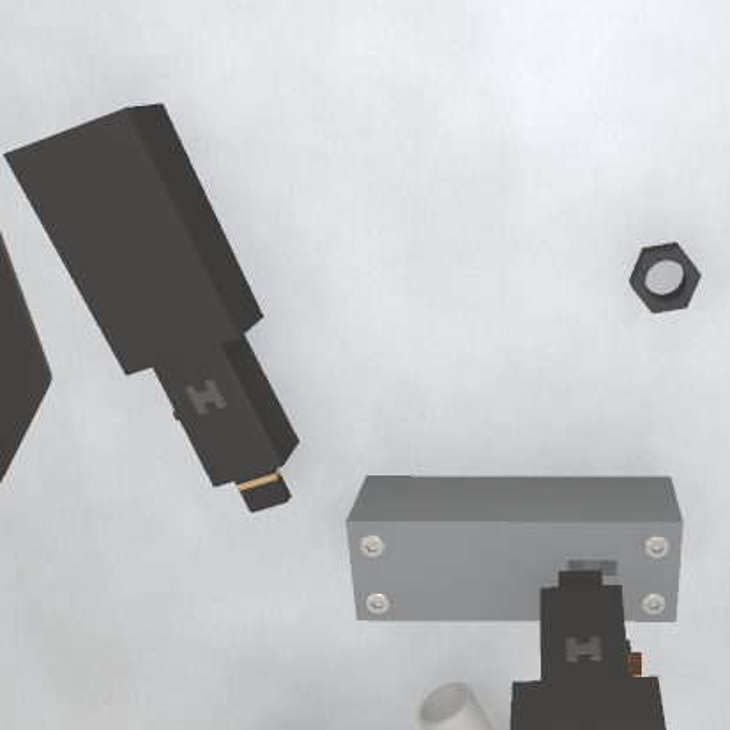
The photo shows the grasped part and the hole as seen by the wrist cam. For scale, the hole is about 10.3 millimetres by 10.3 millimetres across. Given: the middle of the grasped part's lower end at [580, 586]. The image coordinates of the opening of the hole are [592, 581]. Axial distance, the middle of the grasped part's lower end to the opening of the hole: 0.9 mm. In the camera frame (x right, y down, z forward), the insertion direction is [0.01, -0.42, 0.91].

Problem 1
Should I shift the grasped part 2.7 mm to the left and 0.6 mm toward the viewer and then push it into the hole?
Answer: No. That move goes the wrong way. Tilt the grasped part's tail end 4 deg toward the viewer, pivoting on its tip. Turn it 3 deg clockwise, as seen from its tail end. Shift the grasped part 2.7 mm to the right and 0.6 mm toward the viewer. Then guide it straight in.
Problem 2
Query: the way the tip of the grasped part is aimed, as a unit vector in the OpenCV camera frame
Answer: [0.00, -0.49, 0.87]
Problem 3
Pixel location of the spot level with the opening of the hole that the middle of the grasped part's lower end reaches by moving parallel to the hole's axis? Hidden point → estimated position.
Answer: [580, 584]
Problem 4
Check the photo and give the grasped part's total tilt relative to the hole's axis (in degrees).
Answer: 4
